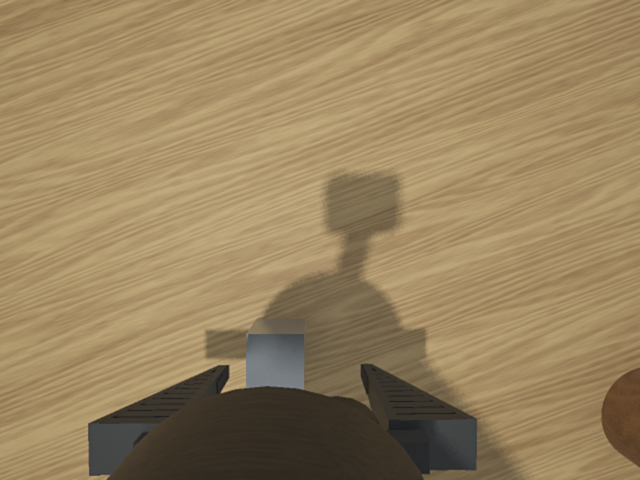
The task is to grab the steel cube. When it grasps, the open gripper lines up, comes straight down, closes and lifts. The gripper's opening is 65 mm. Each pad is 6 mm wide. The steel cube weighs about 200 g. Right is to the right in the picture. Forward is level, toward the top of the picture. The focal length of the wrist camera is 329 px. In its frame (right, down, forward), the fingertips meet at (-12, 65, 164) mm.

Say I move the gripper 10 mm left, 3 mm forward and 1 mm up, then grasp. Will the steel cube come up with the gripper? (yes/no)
no

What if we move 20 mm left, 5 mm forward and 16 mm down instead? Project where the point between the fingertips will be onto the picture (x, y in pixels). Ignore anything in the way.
(260, 350)

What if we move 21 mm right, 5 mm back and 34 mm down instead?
(333, 355)

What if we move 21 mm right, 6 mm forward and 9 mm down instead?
(335, 352)

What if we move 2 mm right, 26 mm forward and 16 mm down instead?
(301, 310)

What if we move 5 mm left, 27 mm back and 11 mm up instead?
(284, 437)

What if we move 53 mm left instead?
(187, 371)

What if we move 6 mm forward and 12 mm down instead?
(296, 350)
